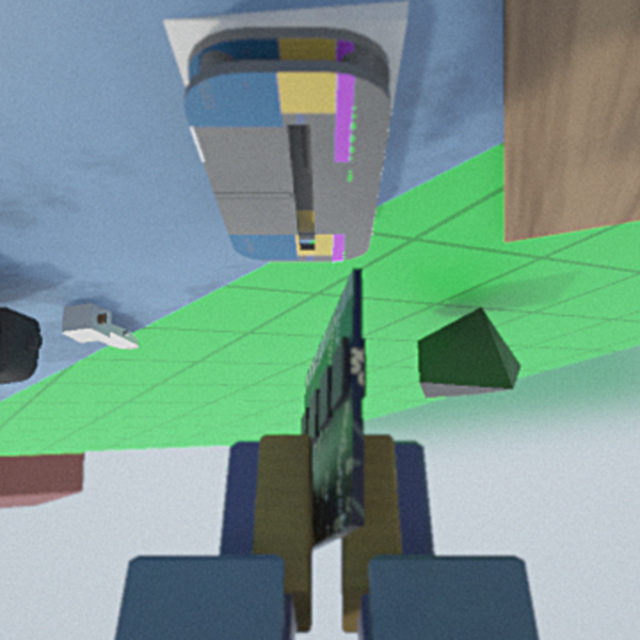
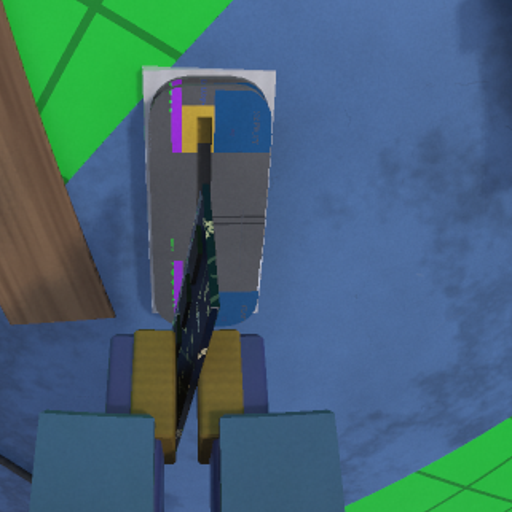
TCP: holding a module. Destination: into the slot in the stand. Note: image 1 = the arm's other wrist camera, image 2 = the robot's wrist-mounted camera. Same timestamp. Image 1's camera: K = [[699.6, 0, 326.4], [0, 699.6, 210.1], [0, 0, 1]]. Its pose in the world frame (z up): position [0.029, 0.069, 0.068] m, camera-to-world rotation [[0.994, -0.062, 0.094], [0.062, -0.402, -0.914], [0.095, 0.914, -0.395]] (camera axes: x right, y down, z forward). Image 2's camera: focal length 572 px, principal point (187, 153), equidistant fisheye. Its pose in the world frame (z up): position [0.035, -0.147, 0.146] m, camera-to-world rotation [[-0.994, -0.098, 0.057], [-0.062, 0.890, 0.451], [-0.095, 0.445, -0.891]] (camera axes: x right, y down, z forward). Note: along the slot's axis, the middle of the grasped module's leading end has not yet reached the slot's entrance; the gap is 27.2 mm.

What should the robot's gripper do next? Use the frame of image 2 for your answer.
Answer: Swing the module's rear end 6 degrees to the near side, pivoting on its leading end. Twist it 9 degrees counterclockwise, as seen from its rear end. Move the module 0.49 cm right and 0.10 cm to the near side. Then slide it straight in.

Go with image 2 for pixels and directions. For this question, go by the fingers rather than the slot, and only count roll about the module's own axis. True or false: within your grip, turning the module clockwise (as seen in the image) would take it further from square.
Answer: True

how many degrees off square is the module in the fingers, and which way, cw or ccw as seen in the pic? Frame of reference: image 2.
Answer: 9° cw
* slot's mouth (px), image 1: (304, 199)
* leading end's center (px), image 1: (328, 331)
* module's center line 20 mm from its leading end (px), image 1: (326, 443)
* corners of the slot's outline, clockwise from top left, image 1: (286, 124), (310, 124), (315, 250), (299, 250)
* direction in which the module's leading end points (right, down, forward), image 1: [0.02, -0.87, 0.50]
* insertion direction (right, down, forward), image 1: [0.00, -0.92, 0.40]
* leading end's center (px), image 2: (185, 276)
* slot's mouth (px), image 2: (203, 213)
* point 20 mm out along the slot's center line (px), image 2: (205, 255)
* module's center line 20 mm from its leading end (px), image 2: (187, 340)
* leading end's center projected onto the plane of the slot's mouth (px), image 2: (185, 216)
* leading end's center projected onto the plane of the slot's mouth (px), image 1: (328, 197)

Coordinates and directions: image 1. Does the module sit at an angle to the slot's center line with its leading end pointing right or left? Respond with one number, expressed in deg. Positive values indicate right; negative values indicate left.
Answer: 1
